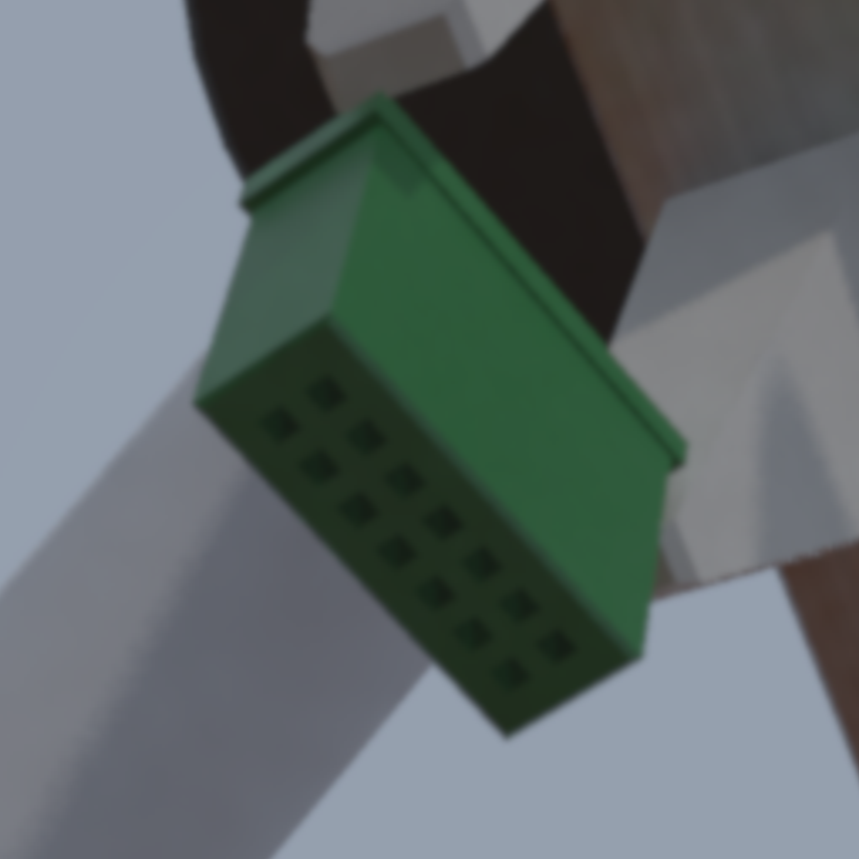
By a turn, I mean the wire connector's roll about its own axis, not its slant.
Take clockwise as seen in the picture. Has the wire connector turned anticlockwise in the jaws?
yes

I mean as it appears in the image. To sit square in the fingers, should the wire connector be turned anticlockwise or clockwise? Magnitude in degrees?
clockwise, 14.6 degrees
